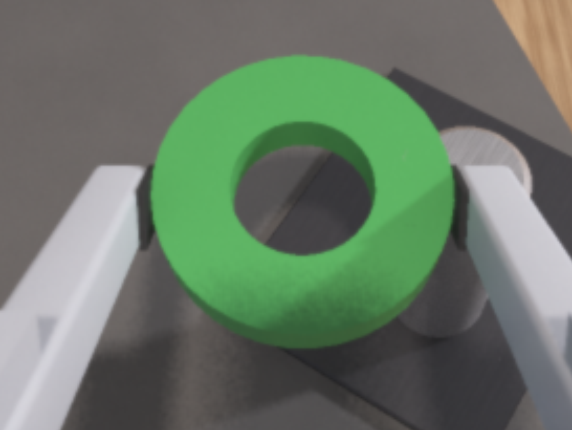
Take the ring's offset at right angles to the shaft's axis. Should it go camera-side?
No.
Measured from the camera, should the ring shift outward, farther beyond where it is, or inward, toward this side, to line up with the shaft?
Outward
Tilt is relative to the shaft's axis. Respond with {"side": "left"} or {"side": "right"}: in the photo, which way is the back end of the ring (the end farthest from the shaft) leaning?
{"side": "right"}
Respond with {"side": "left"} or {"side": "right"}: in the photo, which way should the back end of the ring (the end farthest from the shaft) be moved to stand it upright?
{"side": "left"}
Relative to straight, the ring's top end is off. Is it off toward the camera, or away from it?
toward
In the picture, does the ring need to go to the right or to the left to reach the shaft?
It needs to go to the right.
